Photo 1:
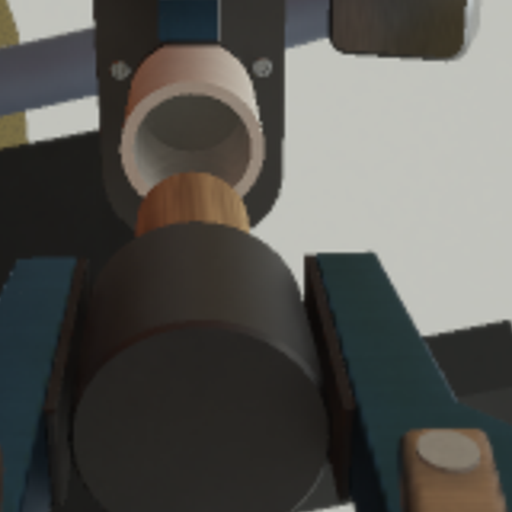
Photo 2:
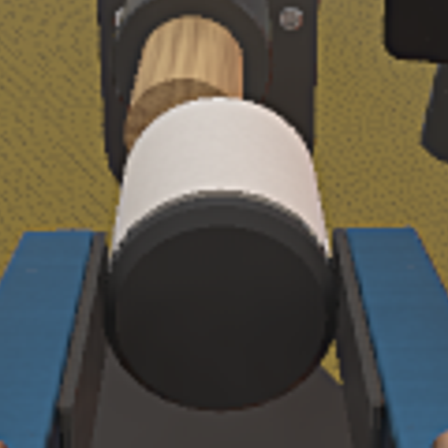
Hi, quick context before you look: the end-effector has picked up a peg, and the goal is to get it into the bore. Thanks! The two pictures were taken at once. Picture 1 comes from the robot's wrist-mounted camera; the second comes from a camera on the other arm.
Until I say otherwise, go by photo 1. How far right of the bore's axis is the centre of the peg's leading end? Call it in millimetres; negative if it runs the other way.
-0.2
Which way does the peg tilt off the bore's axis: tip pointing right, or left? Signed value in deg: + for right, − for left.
-1
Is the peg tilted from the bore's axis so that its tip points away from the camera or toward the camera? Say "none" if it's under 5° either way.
none
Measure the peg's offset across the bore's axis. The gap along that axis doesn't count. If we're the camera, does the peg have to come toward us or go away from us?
toward us
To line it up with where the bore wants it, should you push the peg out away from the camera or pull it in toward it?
Pull in
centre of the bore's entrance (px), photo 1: [192, 150]
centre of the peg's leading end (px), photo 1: [192, 223]
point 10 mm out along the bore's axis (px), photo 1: [192, 174]
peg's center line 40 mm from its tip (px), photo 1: [198, 385]
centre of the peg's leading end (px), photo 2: [184, 134]
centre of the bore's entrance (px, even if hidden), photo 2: [219, 187]
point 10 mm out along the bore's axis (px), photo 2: [219, 153]
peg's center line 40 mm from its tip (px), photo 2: [195, 38]
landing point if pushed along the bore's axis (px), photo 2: [180, 189]
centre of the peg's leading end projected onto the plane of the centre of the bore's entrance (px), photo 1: [191, 177]
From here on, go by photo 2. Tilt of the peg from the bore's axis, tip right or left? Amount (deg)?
left, 1°
